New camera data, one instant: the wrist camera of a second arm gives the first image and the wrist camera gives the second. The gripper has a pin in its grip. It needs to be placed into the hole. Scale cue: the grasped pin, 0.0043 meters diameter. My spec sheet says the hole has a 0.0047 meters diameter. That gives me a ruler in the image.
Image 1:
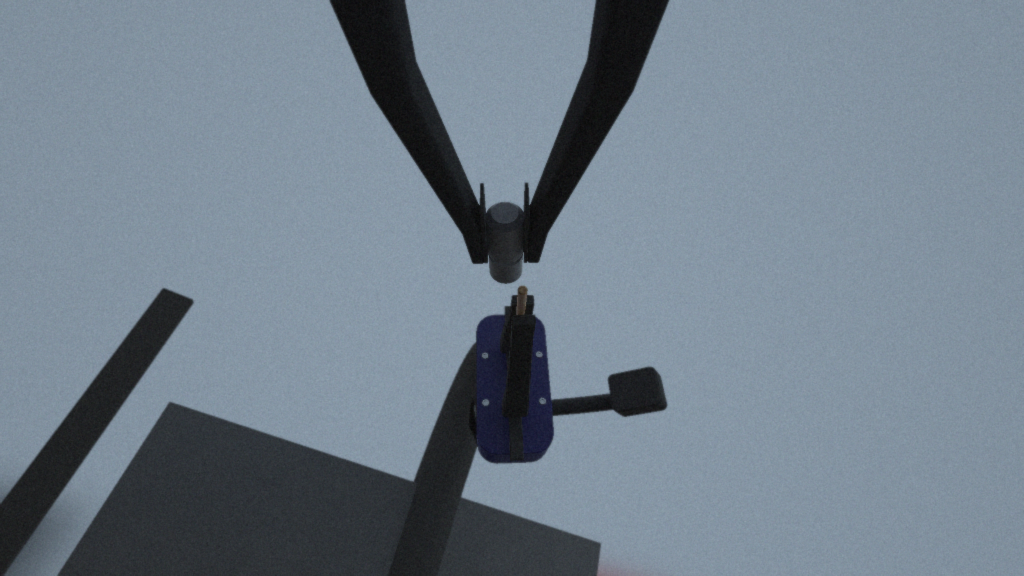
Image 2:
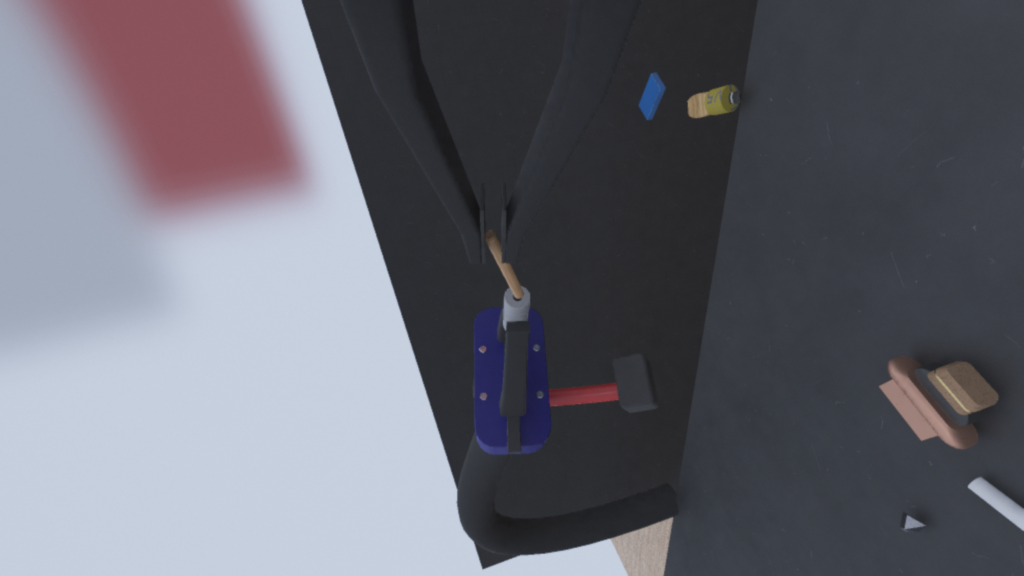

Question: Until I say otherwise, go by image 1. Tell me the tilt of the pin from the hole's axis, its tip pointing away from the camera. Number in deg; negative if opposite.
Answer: -15.0
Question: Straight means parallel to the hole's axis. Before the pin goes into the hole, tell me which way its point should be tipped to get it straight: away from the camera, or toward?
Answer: Away
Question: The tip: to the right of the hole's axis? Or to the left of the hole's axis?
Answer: Right
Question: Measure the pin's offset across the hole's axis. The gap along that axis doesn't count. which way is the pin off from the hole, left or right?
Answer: right
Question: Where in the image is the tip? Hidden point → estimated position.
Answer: (522, 289)
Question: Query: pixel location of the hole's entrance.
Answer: (505, 270)
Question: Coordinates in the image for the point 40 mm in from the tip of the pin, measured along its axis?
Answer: (520, 310)
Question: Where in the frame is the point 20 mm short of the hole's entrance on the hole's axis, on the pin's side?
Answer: (506, 295)
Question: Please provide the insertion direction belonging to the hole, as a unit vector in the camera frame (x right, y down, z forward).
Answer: [0.00, -0.51, -0.86]
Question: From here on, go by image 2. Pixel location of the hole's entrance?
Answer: (517, 296)
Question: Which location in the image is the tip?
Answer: (519, 294)
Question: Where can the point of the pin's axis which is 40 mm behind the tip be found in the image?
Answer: (496, 247)
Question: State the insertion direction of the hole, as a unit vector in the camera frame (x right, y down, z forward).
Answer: [-0.03, 0.46, 0.89]
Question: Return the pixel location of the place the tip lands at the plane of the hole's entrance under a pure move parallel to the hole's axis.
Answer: (517, 309)
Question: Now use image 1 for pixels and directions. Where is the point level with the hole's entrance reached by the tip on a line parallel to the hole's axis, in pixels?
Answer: (523, 269)
